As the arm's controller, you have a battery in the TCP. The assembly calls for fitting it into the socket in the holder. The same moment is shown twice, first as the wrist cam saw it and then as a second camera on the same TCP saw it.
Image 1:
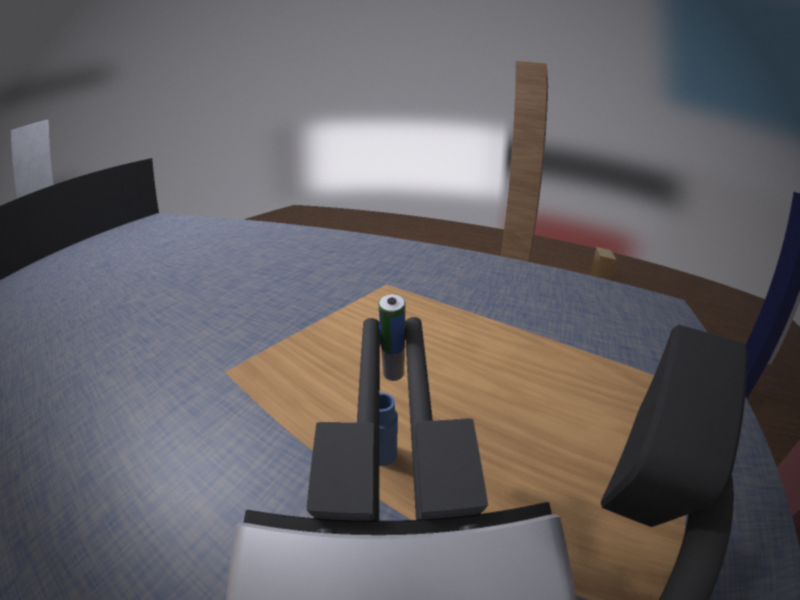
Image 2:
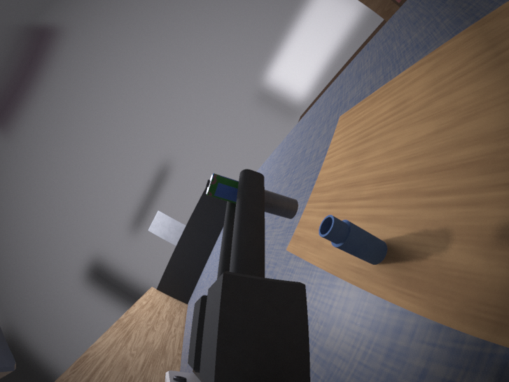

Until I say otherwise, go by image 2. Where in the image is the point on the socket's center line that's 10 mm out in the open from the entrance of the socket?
[313, 219]
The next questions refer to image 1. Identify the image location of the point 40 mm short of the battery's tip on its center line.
[392, 310]
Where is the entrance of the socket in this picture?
[381, 401]
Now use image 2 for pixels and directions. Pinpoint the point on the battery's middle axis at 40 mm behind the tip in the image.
[217, 186]
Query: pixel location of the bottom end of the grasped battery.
[293, 209]
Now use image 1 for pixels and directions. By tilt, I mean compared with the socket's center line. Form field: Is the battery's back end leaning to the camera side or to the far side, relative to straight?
The back end leans 12° to the camera side.
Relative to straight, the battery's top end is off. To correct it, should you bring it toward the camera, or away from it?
away
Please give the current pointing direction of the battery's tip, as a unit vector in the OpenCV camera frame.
[0.00, 0.77, 0.64]
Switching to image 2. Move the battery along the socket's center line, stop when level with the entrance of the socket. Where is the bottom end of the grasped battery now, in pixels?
[333, 230]
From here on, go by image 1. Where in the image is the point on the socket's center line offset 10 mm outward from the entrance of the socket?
[381, 388]
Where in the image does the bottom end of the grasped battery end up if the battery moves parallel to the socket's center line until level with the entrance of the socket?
[393, 411]
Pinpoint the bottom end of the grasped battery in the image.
[393, 372]
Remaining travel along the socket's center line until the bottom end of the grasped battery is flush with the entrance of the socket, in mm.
27 mm
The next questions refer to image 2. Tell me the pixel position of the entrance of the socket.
[326, 225]
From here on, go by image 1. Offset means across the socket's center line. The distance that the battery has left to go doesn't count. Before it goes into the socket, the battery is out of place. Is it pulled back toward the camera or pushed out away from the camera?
Pulled back
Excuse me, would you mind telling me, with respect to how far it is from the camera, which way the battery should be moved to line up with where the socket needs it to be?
Farther from the camera
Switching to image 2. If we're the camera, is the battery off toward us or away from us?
toward us
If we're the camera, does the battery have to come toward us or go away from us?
away from us
